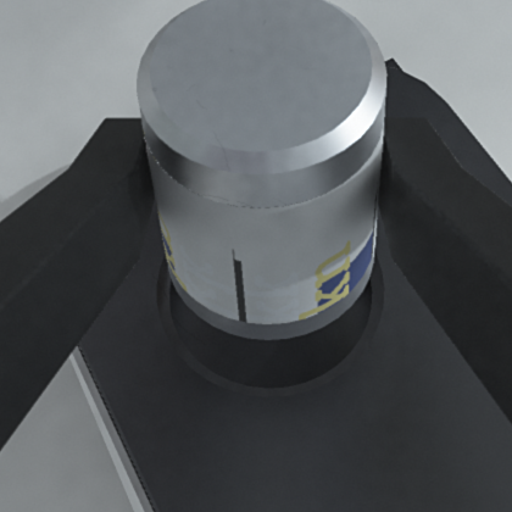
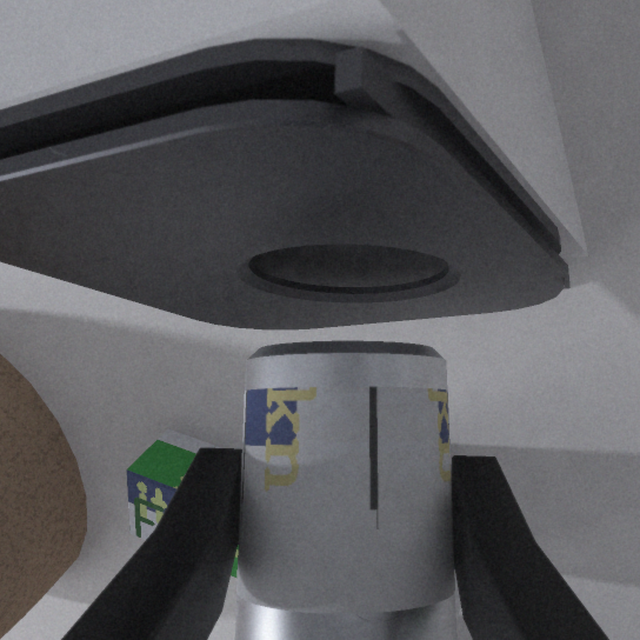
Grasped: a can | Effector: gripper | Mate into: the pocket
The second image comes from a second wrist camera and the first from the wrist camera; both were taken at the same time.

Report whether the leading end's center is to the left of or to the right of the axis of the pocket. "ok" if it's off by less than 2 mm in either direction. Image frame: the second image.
ok
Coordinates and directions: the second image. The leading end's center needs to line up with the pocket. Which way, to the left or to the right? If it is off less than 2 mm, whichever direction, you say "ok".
ok
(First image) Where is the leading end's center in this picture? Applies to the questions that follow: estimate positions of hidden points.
(270, 252)
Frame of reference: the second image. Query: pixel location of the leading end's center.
(346, 349)
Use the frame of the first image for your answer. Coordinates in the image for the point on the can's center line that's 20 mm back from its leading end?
(266, 178)
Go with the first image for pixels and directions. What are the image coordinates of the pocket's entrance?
(270, 286)
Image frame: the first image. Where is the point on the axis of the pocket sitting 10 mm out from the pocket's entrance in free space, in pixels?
(269, 258)
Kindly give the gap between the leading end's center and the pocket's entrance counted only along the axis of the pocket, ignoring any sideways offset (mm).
12.7
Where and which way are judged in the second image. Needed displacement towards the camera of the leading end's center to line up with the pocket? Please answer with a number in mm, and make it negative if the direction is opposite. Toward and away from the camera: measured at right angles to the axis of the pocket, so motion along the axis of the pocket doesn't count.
-0.5
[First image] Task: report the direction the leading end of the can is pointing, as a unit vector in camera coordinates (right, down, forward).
[0.03, 0.68, 0.73]
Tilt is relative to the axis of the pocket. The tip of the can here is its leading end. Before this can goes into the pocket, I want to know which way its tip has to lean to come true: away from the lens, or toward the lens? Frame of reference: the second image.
Away from the lens
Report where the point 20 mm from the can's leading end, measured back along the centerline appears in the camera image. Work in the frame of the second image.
(346, 476)
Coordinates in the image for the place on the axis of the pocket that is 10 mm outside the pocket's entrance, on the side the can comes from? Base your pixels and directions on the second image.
(347, 334)
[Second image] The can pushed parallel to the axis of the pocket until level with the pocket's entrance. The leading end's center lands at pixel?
(347, 276)
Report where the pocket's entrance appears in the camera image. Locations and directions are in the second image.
(348, 277)
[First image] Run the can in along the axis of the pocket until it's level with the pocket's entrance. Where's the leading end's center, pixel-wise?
(271, 289)
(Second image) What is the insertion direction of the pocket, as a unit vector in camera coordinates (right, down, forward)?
[0.02, -0.93, 0.37]
